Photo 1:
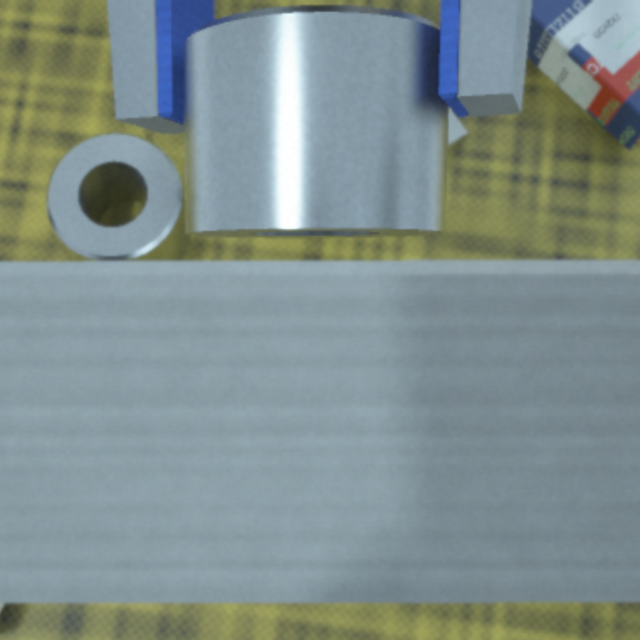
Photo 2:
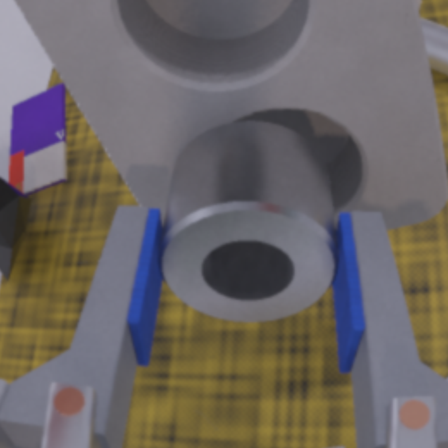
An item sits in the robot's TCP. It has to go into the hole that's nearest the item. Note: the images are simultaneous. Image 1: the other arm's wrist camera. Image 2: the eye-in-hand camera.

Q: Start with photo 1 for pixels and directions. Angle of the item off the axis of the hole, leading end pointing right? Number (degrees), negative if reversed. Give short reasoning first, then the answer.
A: Leading end at (314, 233)
20 mm back along its center line: (315, 77)
If it were straight, that would be at (315, 77)
The difference has a component of 0.0 px right
At about 7.69 px/mm, that's 0.0 / 7.69 = 0.0 mm
Its tail end leans asin(0.0 / 20) = 0° that way
=> 0

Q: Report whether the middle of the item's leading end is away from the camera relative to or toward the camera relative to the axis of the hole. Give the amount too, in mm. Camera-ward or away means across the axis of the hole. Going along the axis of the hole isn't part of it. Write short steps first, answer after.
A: Photo 1: leading end at (314, 233), hole at (263, 264)
Photo 2: leading end at (250, 185), hole at (284, 178)
Let g be the gap along the axis, d the offset away from photo 1's camera, and s the offset to the right in photo 1
s ≈ 6.9 mm
In photo 1 it looks 4.1 mm out along the axis: 1.0 g = 4.1
In photo 2 it looks 1.2 mm out along the axis: 0.65 g + 0.74 d + 0.17 s = 1.2
Solving: g = 4.1 mm, d = -3.6 mm
=> Toward, 3.6 mm
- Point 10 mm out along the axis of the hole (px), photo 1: (263, 190)
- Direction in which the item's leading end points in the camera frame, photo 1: [0.00, 0.99, 0.15]
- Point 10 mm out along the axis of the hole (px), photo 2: (285, 209)
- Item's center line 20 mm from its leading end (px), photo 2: (248, 254)
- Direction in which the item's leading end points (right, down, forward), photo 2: [0.11, -0.67, 0.74]
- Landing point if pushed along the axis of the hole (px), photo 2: (250, 173)
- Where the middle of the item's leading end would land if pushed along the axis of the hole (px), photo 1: (314, 264)

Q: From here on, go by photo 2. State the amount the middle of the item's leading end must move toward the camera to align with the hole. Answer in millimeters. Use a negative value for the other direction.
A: -1.5

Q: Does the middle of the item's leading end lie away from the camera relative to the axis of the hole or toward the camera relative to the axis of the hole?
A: Toward
